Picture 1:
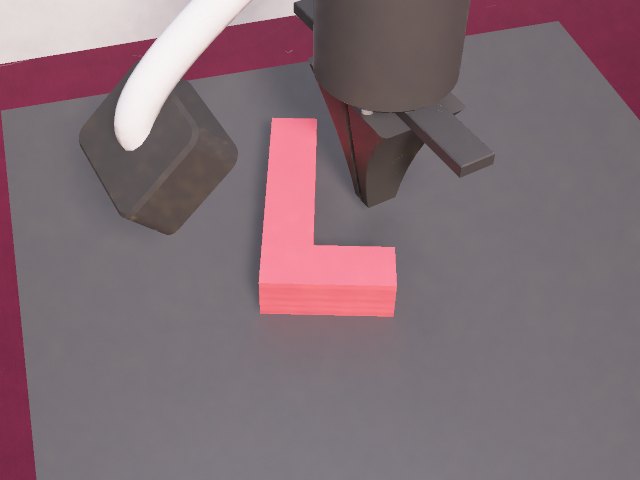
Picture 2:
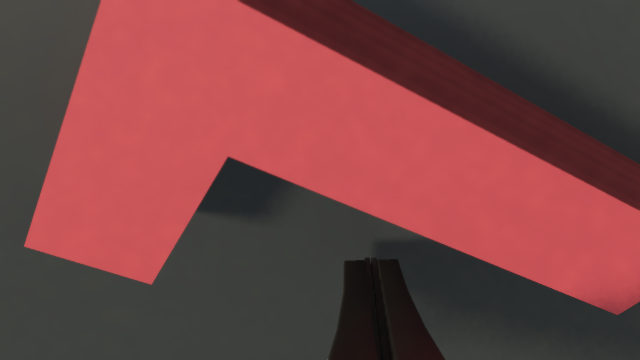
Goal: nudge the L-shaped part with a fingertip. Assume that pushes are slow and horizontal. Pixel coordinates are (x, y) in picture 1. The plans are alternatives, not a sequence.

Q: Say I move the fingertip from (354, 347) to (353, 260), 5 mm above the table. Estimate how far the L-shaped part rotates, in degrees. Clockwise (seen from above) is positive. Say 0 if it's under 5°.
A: -22

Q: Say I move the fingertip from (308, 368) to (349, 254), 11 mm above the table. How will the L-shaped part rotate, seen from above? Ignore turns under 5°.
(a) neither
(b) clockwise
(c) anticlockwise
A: c

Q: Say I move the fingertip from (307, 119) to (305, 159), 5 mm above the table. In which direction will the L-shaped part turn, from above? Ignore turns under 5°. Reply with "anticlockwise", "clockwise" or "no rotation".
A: no rotation

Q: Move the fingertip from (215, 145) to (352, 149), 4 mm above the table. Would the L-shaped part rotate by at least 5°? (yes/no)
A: yes

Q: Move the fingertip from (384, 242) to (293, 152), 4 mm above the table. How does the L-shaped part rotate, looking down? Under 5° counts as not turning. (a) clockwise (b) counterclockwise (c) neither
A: b

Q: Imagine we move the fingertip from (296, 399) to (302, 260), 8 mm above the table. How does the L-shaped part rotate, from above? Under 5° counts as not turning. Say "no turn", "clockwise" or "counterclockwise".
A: no turn

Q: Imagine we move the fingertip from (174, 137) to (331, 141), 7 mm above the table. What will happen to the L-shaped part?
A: It slides, and turns clockwise by about 25° (seen from above).

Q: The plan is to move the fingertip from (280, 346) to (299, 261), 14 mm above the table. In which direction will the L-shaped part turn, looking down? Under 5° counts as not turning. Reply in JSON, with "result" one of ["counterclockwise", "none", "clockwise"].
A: {"result": "none"}

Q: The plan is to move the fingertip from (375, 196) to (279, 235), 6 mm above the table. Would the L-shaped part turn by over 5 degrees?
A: Yes

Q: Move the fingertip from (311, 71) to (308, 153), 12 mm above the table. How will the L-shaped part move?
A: It slides along with almost no turn.

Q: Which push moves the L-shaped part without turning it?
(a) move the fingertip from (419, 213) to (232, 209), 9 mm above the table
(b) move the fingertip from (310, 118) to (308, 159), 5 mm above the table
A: (b)

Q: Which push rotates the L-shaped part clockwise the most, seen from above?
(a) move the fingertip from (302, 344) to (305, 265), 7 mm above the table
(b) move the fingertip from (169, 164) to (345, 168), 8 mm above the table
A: (b)
